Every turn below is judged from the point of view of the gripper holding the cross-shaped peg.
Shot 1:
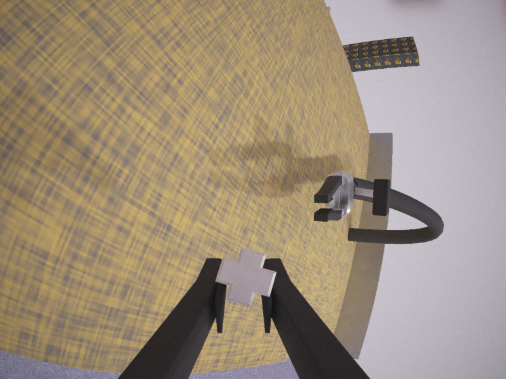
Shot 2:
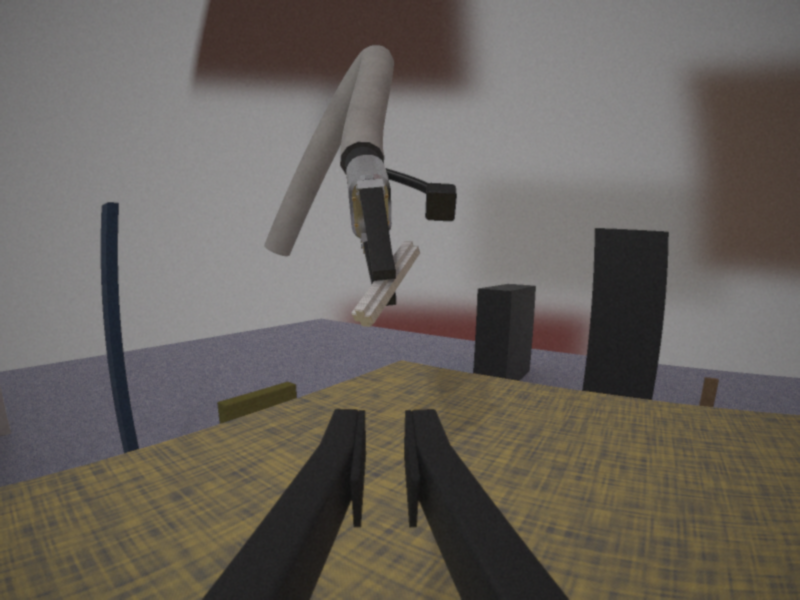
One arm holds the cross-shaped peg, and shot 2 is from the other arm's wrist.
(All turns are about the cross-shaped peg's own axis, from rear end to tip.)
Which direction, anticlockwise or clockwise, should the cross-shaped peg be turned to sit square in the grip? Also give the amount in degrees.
anticlockwise, 16°
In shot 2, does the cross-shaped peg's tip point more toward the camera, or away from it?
toward
